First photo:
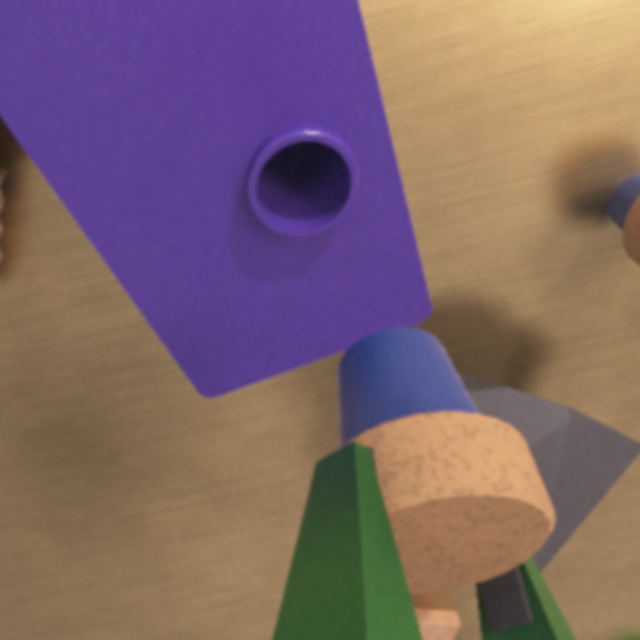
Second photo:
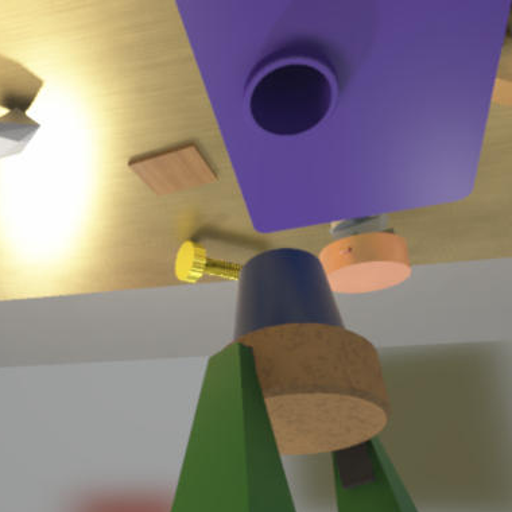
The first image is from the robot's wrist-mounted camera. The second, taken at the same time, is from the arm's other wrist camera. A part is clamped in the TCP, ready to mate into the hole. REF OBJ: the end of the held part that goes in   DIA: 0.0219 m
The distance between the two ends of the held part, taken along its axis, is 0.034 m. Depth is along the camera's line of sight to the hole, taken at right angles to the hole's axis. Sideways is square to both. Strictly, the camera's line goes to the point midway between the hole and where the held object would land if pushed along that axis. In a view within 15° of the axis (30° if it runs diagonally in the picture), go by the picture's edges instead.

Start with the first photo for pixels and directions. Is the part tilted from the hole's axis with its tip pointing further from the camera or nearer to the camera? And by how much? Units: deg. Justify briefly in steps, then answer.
If it were straight, the part would be seen about 46° from end-on
It's seen about 49° from end-on
Its rear end leans 49 - 46 = 3° further from the camera, so its tip points nearer to the camera
Final answer: Nearer, 3°

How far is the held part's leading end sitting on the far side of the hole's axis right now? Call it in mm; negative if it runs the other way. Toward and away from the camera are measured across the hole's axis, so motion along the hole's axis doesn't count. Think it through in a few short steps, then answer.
The first photo: tip at [390, 366], hole at [304, 188]
The second photo: tip at [280, 276], hole at [290, 102]
Let g be the gap along the axis, d the offset away from the first photo's camera, and s the offset to the right in the first photo
s ≈ 4.2 mm
In the first photo it looks 31.7 mm out along the axis: 0.48 g + 0.88 d - 0.02 s = 31.7
In the second photo it looks 33.9 mm out along the axis: 0.58 g - 0.81 d + 0.08 s = 33.9
Solving: g = 61.5 mm, d = 2.6 mm
Final answer: 2.6

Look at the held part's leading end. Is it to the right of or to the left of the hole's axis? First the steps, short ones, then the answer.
Tip at [390, 366], hole at [304, 188]
Gap along the axis ≈ 61.3 mm
Pushed straight in, it lands at [324, 191]
Its miss has a component of 18.0 px to the right
Scale that way ≈ 4.31 px/mm
Offset = 18.0 / 4.31 = 4.2 mm
Final answer: Right

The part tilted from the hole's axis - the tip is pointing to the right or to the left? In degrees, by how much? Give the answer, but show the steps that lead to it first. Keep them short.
Tip at [390, 366]
30 mm back along its center line: [433, 525]
If it were straight, that would be at [447, 516]
The difference has a component of 16.7 px to the left
At about 7.46 px/mm, that's 16.7 / 7.46 = 2.2 mm
Its rear end leans asin(2.2 / 30) = 4° that way, so its tip points to the right
Final answer: Right, 4°
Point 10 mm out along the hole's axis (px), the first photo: [311, 210]
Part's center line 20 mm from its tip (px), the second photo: [290, 358]
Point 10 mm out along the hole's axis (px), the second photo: [291, 125]
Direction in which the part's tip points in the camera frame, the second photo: [0.02, -0.82, 0.57]
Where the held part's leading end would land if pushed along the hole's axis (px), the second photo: [273, 98]
